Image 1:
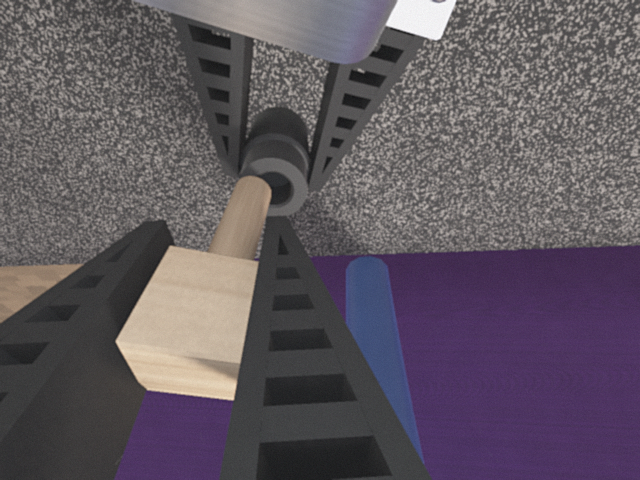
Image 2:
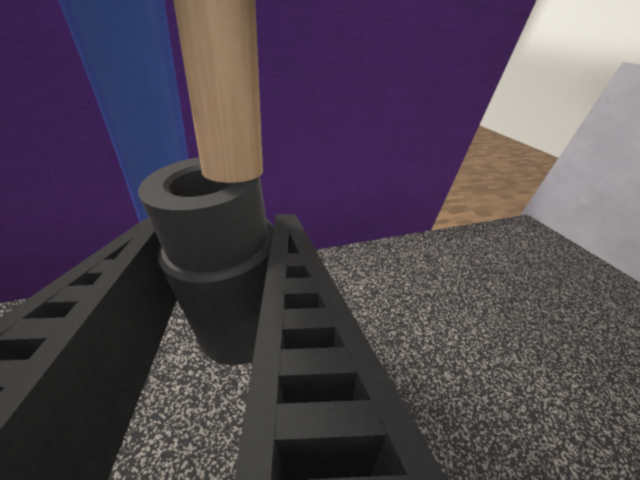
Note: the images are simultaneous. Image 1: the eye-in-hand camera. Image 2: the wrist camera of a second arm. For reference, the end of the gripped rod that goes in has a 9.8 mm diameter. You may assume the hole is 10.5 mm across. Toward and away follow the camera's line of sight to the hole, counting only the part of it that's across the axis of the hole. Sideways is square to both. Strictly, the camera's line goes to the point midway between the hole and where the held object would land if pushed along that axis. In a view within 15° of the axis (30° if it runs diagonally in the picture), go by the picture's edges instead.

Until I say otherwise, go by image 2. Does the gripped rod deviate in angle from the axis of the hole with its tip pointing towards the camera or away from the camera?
Towards

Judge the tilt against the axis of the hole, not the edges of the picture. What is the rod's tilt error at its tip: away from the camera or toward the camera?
The tip is off by 4° toward the camera.
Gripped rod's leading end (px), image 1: x=253, y=191
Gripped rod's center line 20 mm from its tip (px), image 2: x=217, y=20
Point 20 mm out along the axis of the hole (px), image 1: x=267, y=236
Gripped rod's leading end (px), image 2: x=233, y=171
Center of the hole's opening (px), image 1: x=272, y=190
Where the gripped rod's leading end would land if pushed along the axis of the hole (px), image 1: x=253, y=190
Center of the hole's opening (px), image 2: x=201, y=178

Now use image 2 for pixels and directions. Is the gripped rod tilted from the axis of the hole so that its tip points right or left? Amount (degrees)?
Left, 6 degrees

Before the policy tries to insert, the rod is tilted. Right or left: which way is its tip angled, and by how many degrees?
Left, 6 degrees

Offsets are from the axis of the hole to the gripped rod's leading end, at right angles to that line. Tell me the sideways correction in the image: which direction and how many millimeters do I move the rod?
Left, 5.2 mm
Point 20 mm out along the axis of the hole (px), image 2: x=158, y=28
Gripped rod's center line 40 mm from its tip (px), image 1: x=207, y=325
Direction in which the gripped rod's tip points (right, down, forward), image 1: [0.04, -0.70, 0.72]
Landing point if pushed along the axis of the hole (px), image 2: x=234, y=175

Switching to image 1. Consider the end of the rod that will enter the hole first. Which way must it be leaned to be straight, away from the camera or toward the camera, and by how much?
Away from the camera, 5°

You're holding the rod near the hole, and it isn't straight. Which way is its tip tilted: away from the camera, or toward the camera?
toward
